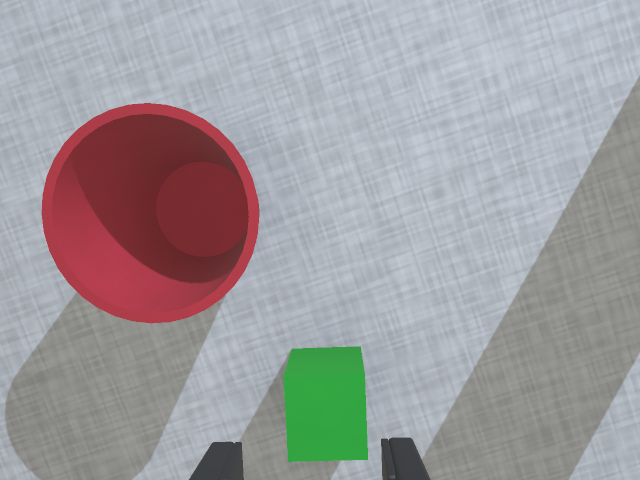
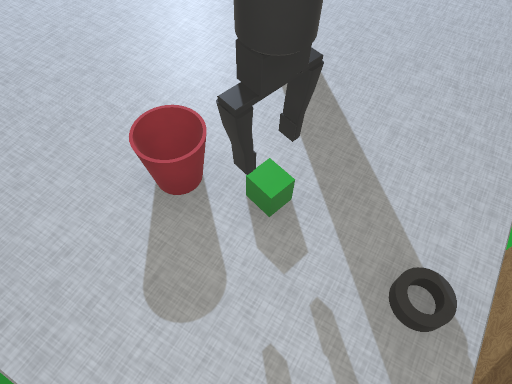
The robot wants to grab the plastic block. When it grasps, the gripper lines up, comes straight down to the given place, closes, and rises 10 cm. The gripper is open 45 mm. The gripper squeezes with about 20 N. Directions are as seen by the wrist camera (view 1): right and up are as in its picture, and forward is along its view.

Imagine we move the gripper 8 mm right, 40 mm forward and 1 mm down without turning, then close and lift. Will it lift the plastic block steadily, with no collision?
No

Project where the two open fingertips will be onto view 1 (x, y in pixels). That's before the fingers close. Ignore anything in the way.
[279, 426] and [390, 423]

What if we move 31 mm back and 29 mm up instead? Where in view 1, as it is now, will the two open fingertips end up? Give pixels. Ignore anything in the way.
[226, 409] and [396, 405]

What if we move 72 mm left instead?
[22, 468] and [158, 465]

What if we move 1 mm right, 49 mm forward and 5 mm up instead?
[264, 404] and [370, 401]
